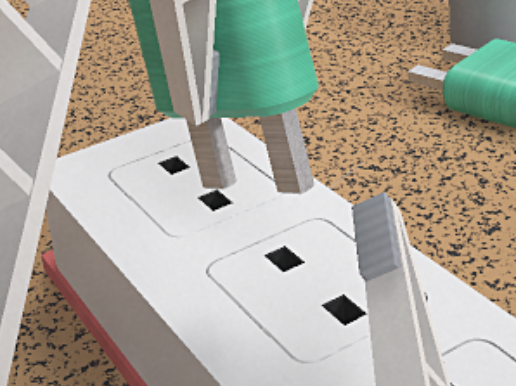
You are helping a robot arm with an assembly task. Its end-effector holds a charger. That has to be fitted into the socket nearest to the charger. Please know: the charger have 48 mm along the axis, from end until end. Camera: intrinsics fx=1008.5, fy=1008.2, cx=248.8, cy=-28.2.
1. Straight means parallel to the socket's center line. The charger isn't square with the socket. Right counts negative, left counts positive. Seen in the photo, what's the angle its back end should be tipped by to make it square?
-8°

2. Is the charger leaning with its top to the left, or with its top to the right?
Top to the left

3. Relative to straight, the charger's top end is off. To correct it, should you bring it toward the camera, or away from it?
toward

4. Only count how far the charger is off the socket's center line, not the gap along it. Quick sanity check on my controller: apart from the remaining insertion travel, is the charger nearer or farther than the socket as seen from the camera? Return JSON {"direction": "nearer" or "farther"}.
{"direction": "nearer"}

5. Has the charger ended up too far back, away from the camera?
No

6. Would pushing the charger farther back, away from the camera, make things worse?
No

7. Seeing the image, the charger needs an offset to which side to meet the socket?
The right

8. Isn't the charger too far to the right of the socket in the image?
No

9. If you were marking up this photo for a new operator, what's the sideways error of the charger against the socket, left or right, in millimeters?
Left, 9.5 mm
